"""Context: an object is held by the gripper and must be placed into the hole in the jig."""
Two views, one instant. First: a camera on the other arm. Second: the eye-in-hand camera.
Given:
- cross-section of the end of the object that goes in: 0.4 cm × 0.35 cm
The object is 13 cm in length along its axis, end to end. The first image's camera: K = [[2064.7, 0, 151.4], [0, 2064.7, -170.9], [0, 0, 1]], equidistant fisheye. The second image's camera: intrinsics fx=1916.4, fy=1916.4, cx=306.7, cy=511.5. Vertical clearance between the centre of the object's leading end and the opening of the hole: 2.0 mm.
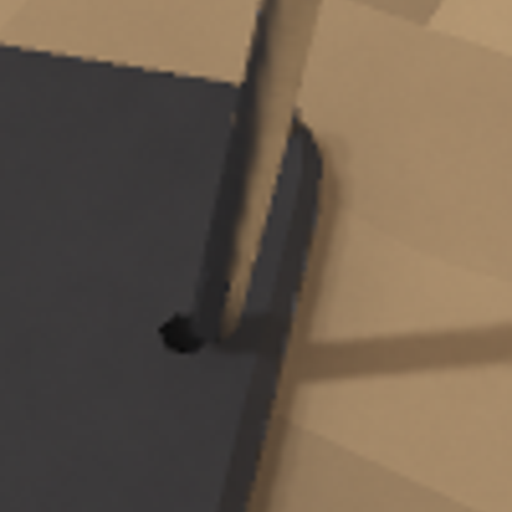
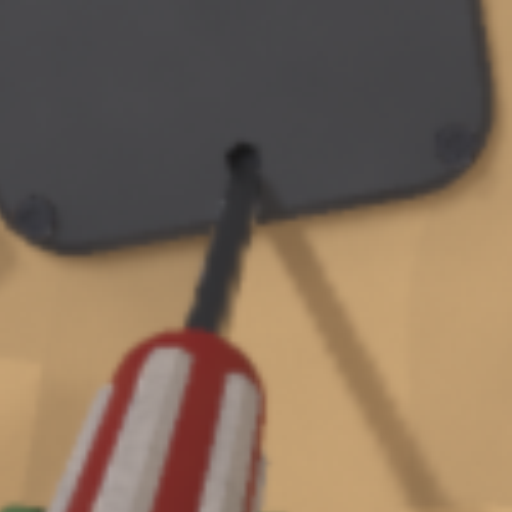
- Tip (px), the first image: (212, 324)
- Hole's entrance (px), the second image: (243, 159)
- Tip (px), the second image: (246, 180)
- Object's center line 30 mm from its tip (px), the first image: (265, 107)
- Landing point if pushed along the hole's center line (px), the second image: (246, 179)
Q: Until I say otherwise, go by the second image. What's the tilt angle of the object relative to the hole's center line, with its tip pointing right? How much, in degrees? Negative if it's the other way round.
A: 3
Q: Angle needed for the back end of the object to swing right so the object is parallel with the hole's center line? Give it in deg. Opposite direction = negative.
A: 3
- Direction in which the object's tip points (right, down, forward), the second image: [0.03, -0.37, 0.93]
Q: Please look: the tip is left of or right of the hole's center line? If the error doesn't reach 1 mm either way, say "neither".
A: neither
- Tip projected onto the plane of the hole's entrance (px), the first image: (212, 338)
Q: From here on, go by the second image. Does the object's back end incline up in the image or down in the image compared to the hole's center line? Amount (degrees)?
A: Down, 8 degrees
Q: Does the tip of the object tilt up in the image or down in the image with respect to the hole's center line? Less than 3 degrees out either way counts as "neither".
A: Up
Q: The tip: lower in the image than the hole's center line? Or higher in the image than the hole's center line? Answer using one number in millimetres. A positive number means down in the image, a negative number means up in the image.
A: 2.3
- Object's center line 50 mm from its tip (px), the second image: (216, 295)
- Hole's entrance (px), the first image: (184, 333)
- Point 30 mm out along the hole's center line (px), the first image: (183, 87)
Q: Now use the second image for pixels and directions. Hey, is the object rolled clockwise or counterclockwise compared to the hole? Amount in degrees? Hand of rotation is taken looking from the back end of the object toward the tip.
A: Hard to tell from this view: somewhere between 29 degrees clockwise and 0 degrees. A closer look or another angle would help.
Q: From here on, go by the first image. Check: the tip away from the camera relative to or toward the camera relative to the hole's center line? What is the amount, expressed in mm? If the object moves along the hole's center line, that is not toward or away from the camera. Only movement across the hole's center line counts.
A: Toward, 0.5 mm
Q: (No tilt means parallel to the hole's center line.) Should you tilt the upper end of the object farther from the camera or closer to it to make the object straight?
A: farther
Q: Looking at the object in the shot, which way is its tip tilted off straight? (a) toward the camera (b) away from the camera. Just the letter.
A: b
